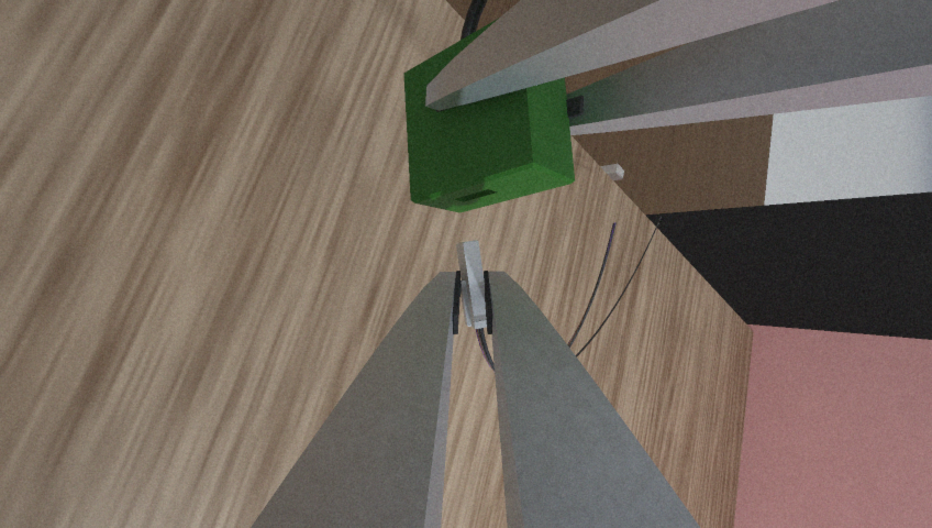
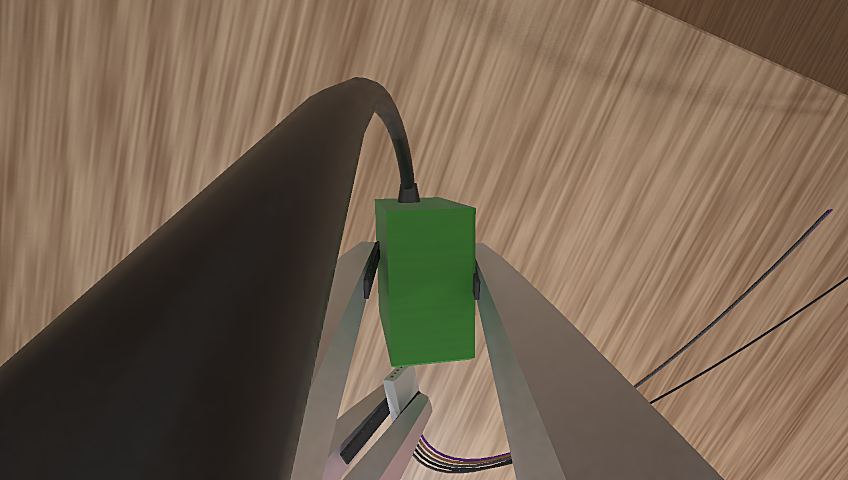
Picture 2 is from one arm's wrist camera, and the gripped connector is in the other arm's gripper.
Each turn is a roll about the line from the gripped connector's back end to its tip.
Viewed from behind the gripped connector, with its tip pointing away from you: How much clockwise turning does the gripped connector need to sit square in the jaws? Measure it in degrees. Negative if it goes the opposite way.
-11.1
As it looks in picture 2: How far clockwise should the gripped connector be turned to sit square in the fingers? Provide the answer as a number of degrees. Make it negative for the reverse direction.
11.1
